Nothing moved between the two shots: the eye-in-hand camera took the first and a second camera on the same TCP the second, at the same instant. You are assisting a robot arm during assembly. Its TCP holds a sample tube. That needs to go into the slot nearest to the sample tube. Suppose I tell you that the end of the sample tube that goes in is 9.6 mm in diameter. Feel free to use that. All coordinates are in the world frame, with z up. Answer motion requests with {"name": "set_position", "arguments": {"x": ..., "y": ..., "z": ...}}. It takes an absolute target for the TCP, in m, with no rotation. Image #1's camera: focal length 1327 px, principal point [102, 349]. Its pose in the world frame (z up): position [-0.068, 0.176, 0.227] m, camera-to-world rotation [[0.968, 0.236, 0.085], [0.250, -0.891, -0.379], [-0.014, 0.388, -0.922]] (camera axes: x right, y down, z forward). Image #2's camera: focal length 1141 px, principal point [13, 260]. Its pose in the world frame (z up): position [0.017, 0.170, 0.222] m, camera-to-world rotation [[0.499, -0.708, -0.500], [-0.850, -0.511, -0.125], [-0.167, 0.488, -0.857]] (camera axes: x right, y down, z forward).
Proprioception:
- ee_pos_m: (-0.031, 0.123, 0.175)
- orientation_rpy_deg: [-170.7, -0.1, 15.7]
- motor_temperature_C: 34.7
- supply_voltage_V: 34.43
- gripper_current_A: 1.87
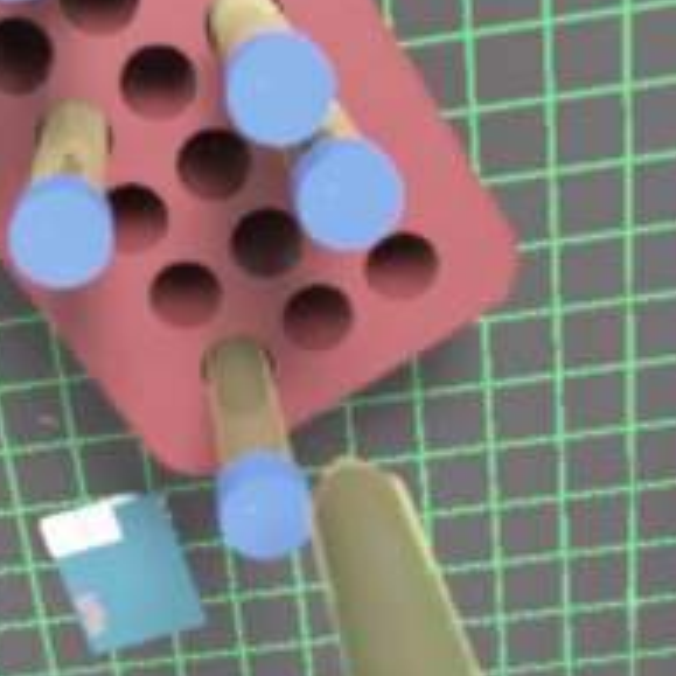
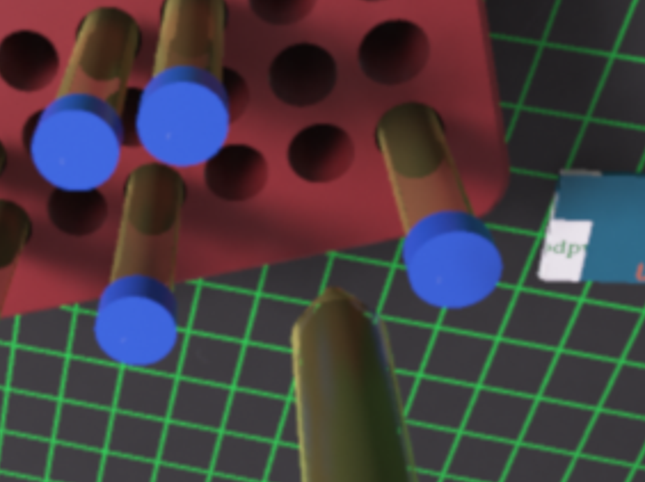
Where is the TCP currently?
(-0.031, 0.123, 0.175)
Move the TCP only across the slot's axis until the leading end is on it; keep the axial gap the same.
{"name": "set_position", "arguments": {"x": -0.031, "y": 0.123, "z": 0.175}}
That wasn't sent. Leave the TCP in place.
{"name": "set_position", "arguments": {"x": -0.031, "y": 0.123, "z": 0.175}}
